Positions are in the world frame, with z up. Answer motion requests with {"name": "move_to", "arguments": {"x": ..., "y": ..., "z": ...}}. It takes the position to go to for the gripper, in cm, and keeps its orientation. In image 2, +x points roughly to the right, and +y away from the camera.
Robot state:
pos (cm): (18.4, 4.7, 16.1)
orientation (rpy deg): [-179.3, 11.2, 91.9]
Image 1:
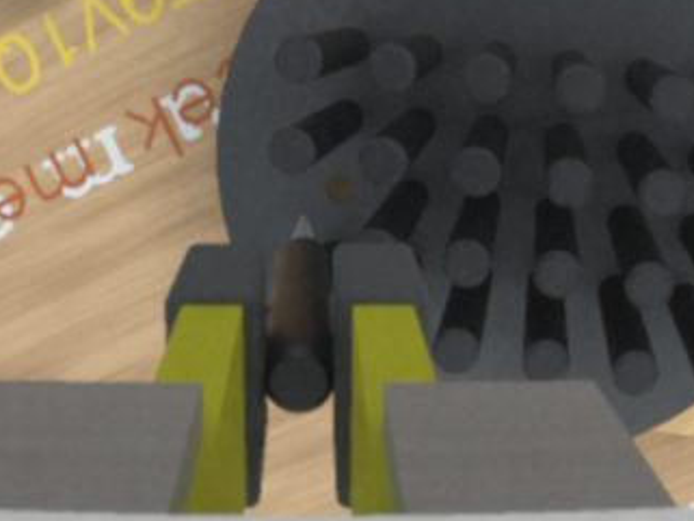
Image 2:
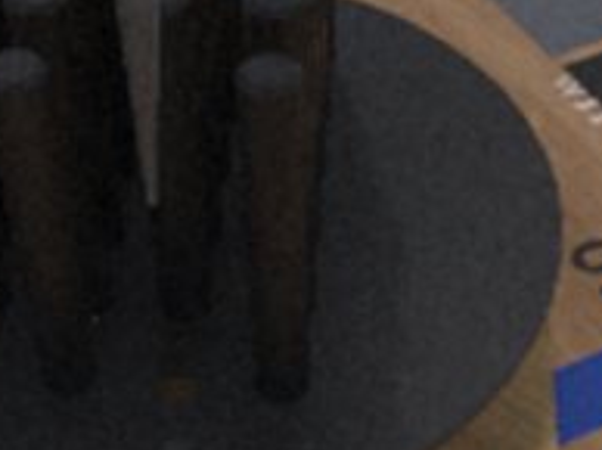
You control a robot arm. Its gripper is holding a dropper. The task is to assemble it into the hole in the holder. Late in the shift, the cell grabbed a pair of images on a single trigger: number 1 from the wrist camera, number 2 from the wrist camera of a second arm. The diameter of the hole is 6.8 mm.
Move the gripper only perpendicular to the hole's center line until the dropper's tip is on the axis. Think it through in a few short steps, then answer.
Now at (18.4, 4.7, 16.1)
Move by (0.0, 0.1, 0.0)
x: 18.4 + 0.0 = 18.4
y: 4.7 + 0.1 = 4.8
z: 16.1 + 0.0 = 16.1
So: {"name": "move_to", "arguments": {"x": 18.4, "y": 4.8, "z": 16.1}}

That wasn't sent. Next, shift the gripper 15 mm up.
{"name": "move_to", "arguments": {"x": 18.4, "y": 4.7, "z": 17.6}}
